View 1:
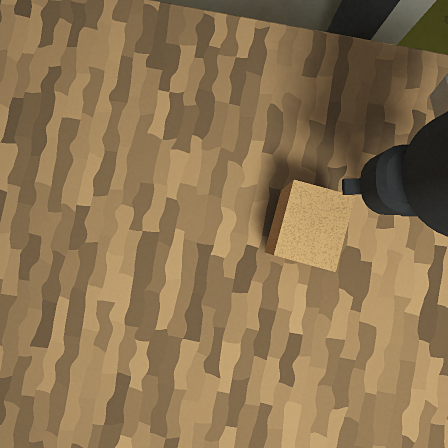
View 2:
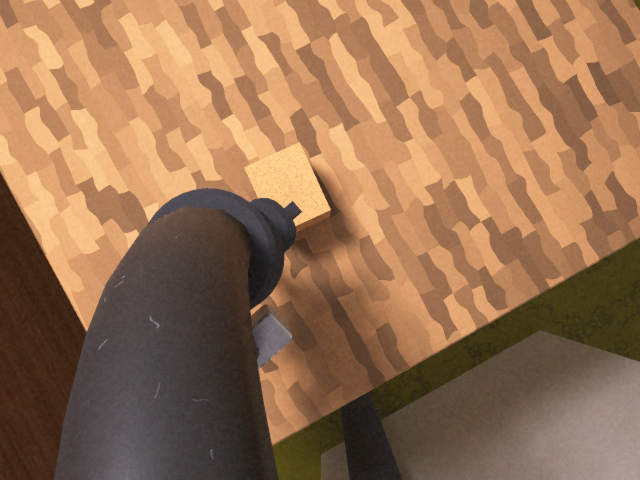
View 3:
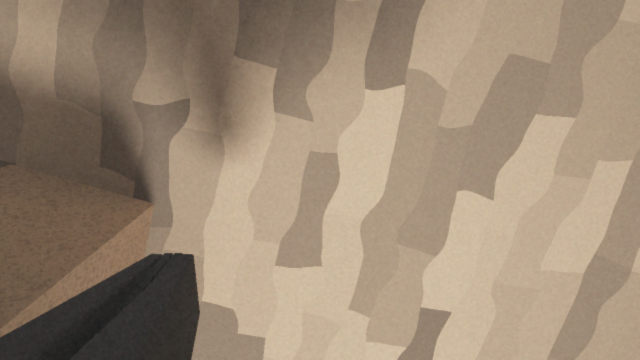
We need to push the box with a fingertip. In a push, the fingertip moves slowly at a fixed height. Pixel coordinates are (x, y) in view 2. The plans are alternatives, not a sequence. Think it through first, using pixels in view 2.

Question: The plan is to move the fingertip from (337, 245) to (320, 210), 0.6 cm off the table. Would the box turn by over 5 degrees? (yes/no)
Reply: Center of mass: (289, 194)
Looking along the push, its line passes 2.0 cm right of the center of mass.
Pushing on the right turns it counterclockwise.
Answer: yes

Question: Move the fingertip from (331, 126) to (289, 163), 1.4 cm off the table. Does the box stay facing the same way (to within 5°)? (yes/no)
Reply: Center of mass: (289, 194)
Looking along the push, its line passes 2.6 cm right of the center of mass.
Pushing on the right turns it counterclockwise.
Answer: no

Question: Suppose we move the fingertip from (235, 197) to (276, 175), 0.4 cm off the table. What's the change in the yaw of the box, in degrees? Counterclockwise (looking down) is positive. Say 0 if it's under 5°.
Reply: Center of mass: (289, 194)
Looking along the push, its line passes 2.7 cm left of the center of mass.
Pushing on the left turns it clockwise.
Answer: -41

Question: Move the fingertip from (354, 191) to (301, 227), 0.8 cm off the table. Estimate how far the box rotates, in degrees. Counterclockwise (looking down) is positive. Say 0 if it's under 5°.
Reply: Center of mass: (289, 194)
Looking along the push, its line passes 3.0 cm left of the center of mass.
Pushing on the left turns it clockwise.
Answer: -51

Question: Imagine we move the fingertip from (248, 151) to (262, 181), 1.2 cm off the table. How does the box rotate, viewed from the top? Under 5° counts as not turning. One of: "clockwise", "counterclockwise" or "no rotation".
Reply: Center of mass: (289, 194)
Looking along the push, its line passes 1.9 cm right of the center of mass.
Pushing on the right turns it counterclockwise.
Answer: counterclockwise

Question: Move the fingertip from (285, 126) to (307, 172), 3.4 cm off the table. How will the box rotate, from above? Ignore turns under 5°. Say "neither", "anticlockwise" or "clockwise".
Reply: Center of mass: (289, 194)
Looking along the push, its line passes 2.3 cm left of the center of mass.
Pushing on the left turns it clockwise.
Answer: clockwise
